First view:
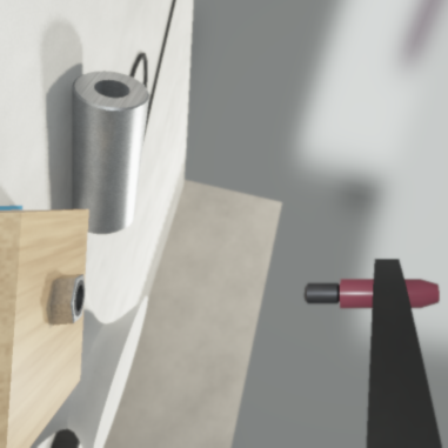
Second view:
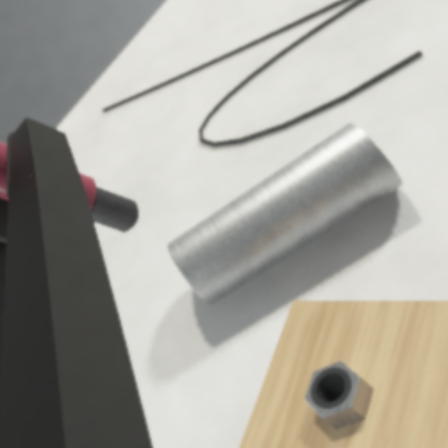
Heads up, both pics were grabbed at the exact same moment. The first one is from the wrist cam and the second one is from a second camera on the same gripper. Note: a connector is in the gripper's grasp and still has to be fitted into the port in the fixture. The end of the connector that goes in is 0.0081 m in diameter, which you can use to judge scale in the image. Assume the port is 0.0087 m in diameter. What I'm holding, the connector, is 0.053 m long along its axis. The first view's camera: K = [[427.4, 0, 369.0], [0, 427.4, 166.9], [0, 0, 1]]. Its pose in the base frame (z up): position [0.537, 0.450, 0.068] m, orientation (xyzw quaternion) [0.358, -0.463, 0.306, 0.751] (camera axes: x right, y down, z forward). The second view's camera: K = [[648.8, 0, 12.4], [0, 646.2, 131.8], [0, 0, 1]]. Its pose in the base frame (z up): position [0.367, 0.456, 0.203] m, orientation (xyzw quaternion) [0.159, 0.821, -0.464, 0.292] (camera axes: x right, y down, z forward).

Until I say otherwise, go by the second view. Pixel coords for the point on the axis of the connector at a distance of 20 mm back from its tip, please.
[60, 191]
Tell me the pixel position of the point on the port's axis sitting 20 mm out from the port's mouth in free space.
[281, 345]
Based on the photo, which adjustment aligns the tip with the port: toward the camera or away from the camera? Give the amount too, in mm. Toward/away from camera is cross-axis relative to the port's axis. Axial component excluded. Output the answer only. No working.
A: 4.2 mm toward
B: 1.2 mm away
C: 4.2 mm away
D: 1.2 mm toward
C
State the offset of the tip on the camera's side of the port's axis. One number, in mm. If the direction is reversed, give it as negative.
4.2
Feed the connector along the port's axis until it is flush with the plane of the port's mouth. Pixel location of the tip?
[341, 395]
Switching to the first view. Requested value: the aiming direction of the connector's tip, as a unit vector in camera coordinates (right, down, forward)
[-1.00, 0.00, 0.00]
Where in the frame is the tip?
[305, 293]
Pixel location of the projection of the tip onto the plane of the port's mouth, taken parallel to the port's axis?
[77, 310]
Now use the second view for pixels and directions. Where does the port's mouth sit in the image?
[330, 387]
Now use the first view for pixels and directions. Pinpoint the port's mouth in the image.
[79, 297]
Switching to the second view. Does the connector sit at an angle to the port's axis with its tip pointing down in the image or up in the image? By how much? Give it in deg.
18° up
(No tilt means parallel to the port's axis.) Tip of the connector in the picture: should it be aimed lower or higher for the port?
lower
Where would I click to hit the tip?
[131, 217]
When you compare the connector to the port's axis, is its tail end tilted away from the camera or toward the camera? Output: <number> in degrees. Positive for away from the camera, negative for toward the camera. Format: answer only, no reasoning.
-10
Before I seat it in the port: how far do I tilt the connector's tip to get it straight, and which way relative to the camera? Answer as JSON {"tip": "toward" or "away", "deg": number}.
{"tip": "toward", "deg": 10}
